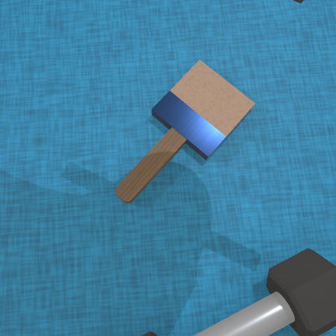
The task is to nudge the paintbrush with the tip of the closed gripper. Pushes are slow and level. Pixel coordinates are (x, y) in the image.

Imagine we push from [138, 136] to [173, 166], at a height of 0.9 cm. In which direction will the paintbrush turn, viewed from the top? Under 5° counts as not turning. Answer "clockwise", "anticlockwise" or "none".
anticlockwise
